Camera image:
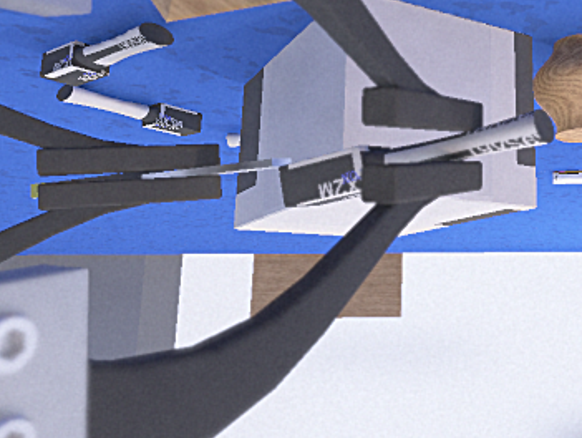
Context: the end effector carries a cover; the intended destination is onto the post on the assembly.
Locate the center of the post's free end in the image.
x=281, y=162

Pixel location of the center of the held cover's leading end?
x=299, y=186

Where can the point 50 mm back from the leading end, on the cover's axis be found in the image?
x=478, y=142

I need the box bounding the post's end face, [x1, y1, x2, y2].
[271, 158, 291, 166]

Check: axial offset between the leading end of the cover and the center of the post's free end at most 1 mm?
No

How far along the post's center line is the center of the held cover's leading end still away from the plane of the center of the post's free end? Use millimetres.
6 mm

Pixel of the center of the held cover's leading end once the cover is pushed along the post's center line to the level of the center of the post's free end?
x=282, y=188

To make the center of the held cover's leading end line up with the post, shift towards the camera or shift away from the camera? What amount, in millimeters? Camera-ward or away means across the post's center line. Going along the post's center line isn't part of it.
Away, 1 mm

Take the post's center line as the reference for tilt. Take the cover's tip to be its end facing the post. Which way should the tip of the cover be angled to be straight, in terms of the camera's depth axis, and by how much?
Away from the camera, 9°

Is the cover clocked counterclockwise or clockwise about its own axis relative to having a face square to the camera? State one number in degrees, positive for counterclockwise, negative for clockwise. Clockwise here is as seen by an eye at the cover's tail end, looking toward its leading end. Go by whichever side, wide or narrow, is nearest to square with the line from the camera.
-8

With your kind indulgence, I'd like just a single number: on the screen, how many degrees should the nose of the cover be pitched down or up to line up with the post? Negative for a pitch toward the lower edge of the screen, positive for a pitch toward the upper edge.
+7°

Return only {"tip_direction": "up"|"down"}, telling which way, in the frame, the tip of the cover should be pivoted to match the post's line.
{"tip_direction": "up"}
